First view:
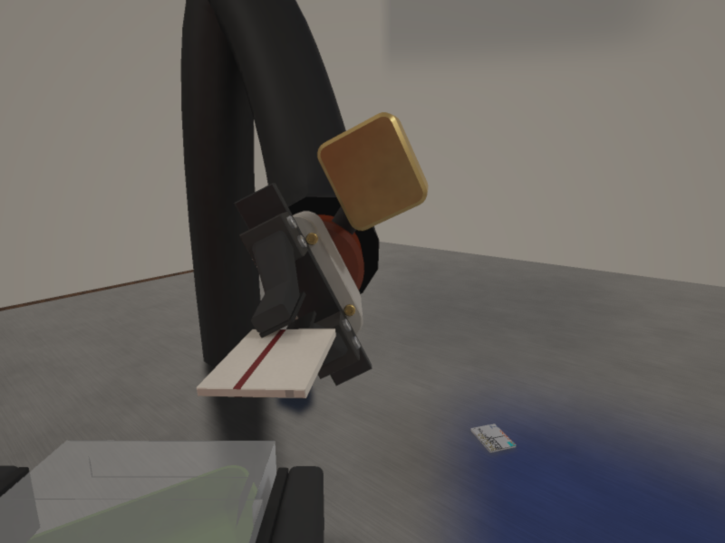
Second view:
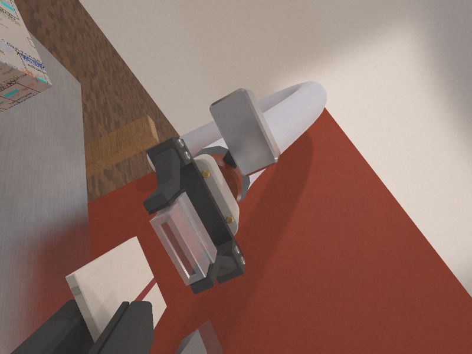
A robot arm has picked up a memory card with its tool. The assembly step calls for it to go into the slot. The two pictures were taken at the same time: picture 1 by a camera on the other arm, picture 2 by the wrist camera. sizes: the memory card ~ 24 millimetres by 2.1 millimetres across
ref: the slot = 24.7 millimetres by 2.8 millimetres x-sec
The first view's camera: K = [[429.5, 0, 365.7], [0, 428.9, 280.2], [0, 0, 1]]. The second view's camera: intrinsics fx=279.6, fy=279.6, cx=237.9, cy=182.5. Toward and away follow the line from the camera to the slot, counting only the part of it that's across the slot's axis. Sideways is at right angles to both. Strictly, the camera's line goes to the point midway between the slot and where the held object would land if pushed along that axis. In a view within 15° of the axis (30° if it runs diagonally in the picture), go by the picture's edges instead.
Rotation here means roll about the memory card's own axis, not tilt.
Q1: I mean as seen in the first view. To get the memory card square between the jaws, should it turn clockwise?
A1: No
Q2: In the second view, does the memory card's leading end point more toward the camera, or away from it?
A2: Away
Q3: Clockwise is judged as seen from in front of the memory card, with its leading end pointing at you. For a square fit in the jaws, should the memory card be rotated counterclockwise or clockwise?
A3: Counterclockwise
